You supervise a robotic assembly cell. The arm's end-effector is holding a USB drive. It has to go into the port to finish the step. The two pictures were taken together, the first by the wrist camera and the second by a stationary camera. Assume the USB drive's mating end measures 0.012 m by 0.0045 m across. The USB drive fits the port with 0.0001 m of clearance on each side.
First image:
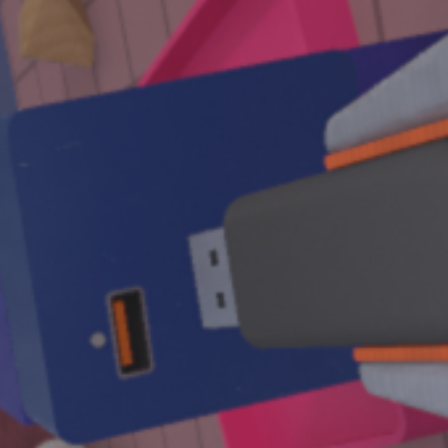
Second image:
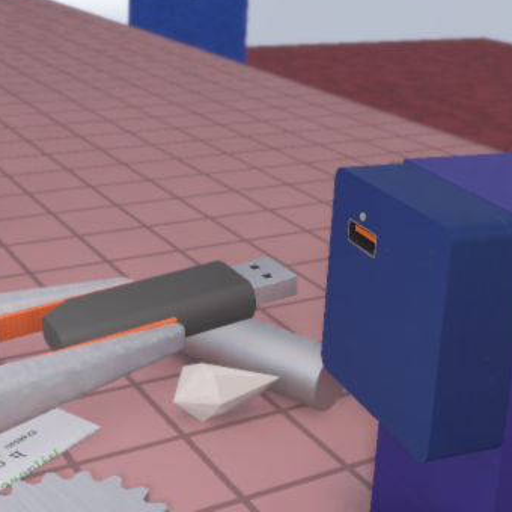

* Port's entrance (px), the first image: [130, 332]
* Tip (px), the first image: [211, 279]
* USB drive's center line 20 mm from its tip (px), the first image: [299, 265]
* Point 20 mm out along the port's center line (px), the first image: [182, 350]
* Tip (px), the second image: [283, 274]
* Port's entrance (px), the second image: [361, 237]
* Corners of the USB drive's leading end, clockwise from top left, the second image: [269, 255], [298, 275], [298, 294], [269, 274]
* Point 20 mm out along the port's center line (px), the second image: [285, 244]
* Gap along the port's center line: 25 mm
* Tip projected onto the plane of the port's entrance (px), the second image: [380, 264]
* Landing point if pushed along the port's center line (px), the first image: [142, 267]

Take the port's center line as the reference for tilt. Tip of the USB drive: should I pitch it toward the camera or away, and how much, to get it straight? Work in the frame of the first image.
Away, 2°

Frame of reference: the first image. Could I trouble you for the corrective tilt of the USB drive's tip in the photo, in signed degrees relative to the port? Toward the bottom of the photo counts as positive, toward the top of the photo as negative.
-9°

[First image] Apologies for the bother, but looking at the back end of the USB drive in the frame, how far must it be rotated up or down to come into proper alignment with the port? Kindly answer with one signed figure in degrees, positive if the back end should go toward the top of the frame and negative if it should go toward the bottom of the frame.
-9°

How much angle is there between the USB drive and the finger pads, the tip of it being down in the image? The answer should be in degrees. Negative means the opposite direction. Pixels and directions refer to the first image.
0
